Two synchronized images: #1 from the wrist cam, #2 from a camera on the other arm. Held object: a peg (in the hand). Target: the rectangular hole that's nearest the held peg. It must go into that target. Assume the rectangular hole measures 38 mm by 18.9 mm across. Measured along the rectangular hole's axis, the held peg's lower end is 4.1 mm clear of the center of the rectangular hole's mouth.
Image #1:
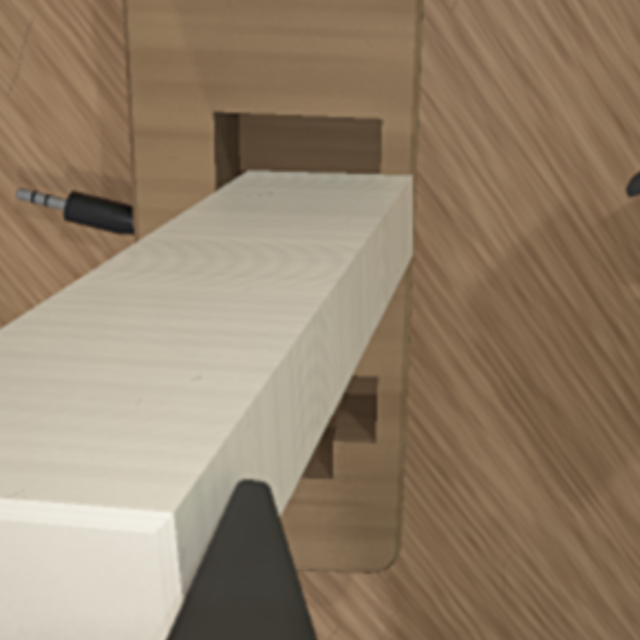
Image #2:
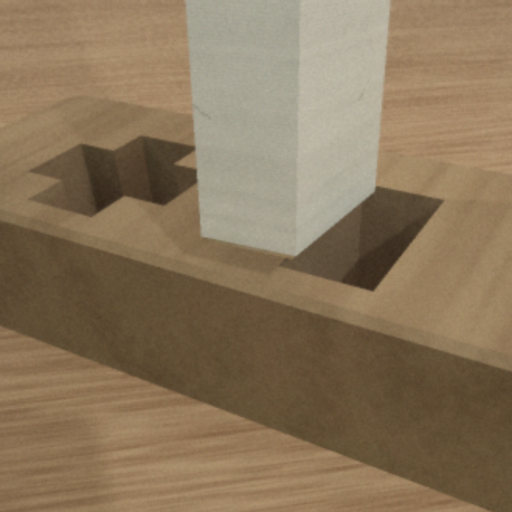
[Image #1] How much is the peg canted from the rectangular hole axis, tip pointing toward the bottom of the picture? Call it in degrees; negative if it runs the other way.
-1
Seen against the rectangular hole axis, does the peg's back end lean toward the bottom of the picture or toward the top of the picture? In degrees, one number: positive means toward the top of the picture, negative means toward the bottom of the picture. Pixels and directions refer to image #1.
-1
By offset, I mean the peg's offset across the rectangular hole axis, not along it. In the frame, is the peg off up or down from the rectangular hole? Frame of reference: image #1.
down
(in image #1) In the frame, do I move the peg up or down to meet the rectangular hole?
up
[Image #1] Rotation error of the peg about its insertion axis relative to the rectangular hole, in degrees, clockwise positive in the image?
-2
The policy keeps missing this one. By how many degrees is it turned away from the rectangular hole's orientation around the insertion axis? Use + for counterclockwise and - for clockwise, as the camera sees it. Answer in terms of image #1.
2°
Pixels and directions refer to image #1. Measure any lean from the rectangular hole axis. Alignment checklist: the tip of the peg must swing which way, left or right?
left
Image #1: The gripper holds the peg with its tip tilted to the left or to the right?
The tip is tilted to the right.
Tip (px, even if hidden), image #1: (331, 211)
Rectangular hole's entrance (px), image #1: (297, 156)
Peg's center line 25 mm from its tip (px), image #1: (302, 243)
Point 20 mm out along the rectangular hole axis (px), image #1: (284, 173)
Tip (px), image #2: (295, 217)
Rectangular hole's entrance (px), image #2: (367, 230)
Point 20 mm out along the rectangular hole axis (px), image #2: (372, 130)
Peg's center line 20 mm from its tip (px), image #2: (297, 107)
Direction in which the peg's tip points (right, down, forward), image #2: [-0.01, 0.83, 0.55]
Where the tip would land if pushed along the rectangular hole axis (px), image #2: (295, 236)
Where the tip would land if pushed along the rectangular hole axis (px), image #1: (333, 207)
